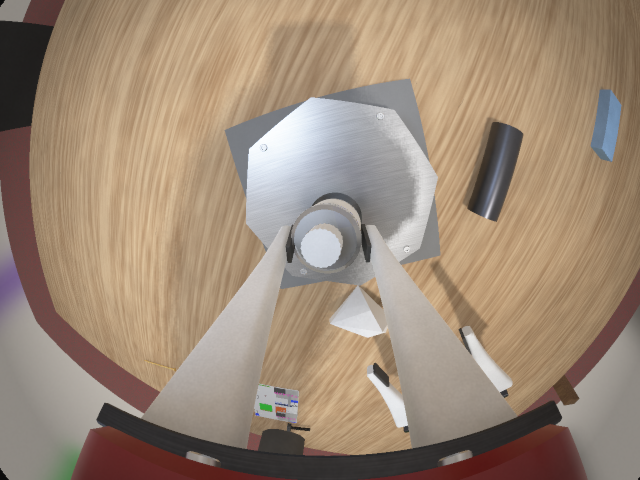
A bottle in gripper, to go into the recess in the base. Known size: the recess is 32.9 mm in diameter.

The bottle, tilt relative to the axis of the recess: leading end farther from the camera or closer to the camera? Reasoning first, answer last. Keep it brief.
Leading end at [333, 225]
30 mm back along its center line: [327, 237]
If it were straight, that would be at [332, 246]
The difference has a component of 8.8 px closer to the camera
At about 1.99 px/mm, that's 8.8 / 1.99 = 4.4 mm
Its tail end leans asin(4.4 / 30) = 8° that way, so its leading end points farther from the camera
=> Farther
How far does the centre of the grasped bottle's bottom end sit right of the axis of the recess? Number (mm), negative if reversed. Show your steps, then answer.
Leading end at [333, 225], recess at [335, 218]
Gap along the axis ≈ 8.9 mm
Pushed straight in, it lands at [334, 220]
Its miss has a component of 0.8 px left
Scale that way ≈ 1.64 px/mm
Offset = 0.8 / 1.64 = 0.5 mm
=> -0.5
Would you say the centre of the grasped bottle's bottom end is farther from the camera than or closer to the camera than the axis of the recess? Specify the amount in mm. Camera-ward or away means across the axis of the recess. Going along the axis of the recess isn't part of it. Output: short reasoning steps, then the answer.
Leading end at [333, 225], recess at [335, 218]
Gap along the axis ≈ 8.9 mm
Pushed straight in, it lands at [334, 220]
Its miss has a component of 1.7 px farther from the camera
Scale that way ≈ 1.56 px/mm
Offset = 1.7 / 1.56 = 1.1 mm
=> Farther, 1.1 mm
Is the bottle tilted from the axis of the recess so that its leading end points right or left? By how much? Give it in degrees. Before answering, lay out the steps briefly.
Leading end at [333, 225]
30 mm back along its center line: [327, 237]
If it were straight, that would be at [332, 246]
The difference has a component of 5.6 px left
At about 2.16 px/mm, that's 5.6 / 2.16 = 2.6 mm
Its tail end leans asin(2.6 / 30) = 5° that way, so its leading end points right
=> Right, 5 degrees
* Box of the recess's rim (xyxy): [308, 192, 362, 243]
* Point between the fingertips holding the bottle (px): [328, 231]
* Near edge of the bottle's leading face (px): [336, 202]
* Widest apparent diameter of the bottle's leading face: 47 px
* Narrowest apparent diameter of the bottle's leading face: 46 px
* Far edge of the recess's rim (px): [333, 243]
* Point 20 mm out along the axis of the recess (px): [334, 230]
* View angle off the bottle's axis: 12 degrees
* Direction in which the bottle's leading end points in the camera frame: [0.15, -0.23, 0.96]
